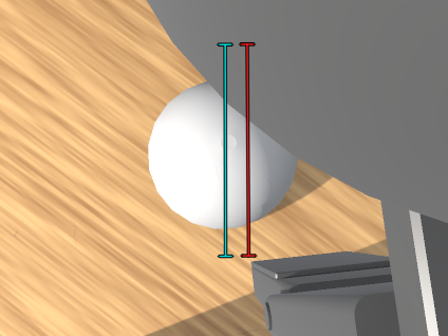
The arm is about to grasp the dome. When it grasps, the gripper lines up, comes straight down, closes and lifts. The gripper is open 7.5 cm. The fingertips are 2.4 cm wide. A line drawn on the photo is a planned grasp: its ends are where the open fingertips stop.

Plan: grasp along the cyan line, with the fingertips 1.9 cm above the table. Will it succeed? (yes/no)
no
